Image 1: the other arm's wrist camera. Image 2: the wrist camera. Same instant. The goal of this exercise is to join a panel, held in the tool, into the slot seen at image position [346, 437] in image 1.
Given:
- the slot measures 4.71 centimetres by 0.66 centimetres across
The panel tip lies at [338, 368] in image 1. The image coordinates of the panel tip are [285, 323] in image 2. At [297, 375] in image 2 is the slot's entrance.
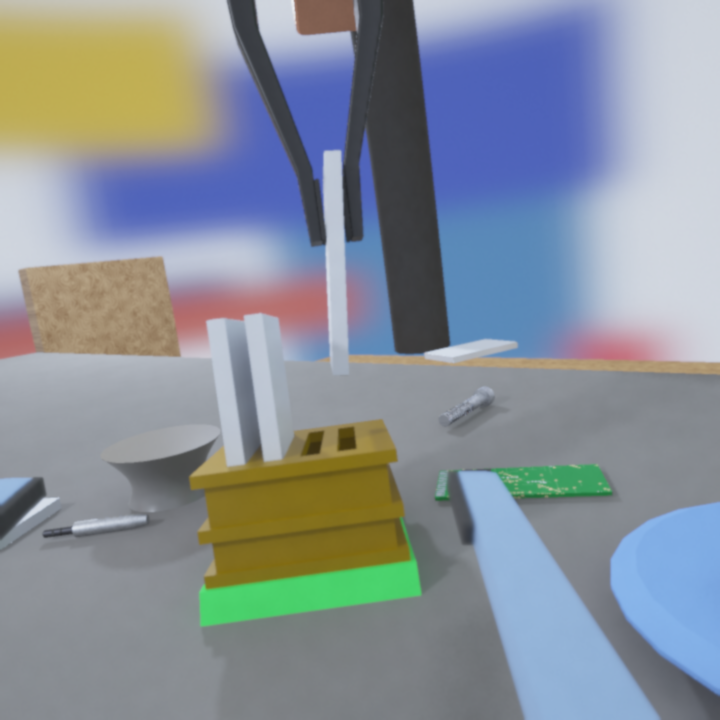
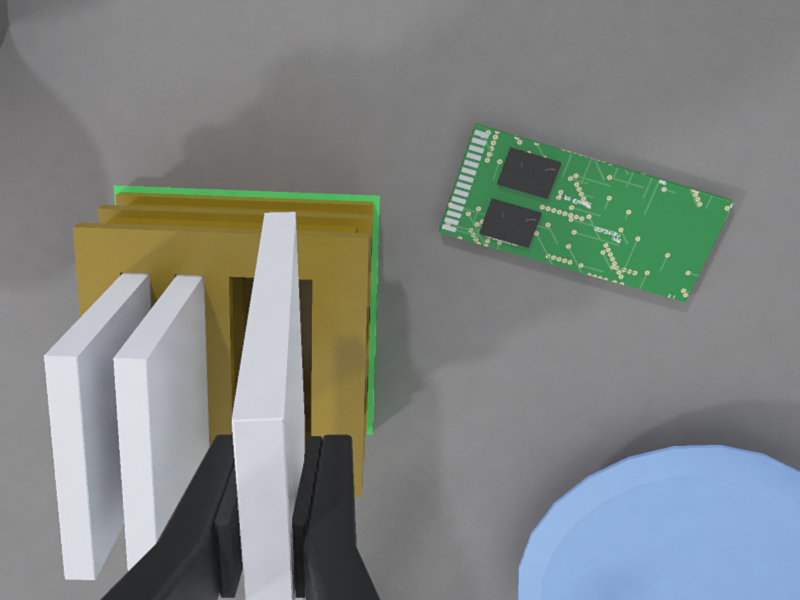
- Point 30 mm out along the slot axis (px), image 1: [335, 356]
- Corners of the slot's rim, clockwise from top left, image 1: [338, 428], [354, 426], [356, 448], [336, 451]
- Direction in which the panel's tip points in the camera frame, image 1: [0.03, 0.99, 0.10]
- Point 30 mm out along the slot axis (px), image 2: [281, 435]
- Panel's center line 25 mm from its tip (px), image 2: [282, 380]
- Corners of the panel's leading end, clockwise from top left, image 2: [264, 212], [295, 211], [304, 423], [276, 425]
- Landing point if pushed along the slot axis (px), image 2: [298, 285]
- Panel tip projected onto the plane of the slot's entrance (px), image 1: [346, 427]

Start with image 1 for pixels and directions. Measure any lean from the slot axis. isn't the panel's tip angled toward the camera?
no

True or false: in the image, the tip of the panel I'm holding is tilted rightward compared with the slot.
False

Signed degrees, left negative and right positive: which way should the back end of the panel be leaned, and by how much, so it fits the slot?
-5°

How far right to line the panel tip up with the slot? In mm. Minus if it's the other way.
-0.6

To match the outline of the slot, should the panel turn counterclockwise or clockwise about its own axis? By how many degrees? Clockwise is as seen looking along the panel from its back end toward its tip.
2 deg clockwise

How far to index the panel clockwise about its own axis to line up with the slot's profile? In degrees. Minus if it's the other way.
2

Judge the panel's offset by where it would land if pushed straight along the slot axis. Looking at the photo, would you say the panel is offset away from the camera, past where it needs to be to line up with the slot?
Yes

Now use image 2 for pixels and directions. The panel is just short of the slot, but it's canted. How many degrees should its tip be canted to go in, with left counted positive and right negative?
-6°

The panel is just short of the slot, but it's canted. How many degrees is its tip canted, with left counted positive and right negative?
+6°
